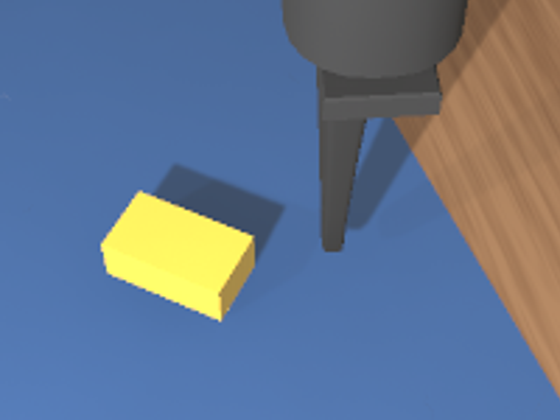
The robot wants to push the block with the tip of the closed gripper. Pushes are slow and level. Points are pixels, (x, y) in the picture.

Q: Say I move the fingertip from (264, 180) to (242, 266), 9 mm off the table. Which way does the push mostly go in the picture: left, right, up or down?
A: down

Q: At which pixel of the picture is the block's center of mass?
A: (179, 255)

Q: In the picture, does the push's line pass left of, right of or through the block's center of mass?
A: Right of it

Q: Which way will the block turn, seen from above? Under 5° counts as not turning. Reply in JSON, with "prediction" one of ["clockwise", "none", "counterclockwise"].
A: {"prediction": "clockwise"}
